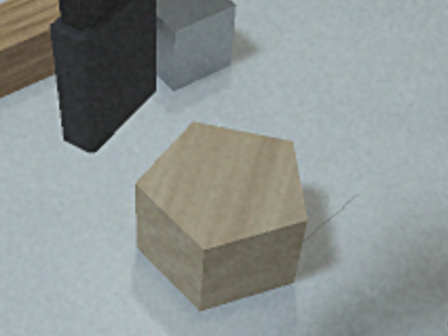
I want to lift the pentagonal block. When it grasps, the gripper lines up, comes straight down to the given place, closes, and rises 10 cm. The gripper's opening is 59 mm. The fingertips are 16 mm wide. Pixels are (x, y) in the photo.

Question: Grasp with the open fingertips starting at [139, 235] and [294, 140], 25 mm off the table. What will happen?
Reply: It's held firmly, and lifts cleanly.
